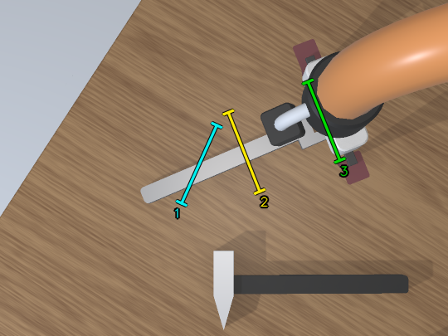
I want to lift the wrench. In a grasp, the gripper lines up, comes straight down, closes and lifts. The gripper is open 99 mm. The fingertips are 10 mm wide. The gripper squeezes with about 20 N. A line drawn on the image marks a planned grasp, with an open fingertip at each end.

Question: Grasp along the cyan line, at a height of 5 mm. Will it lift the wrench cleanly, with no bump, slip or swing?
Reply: No
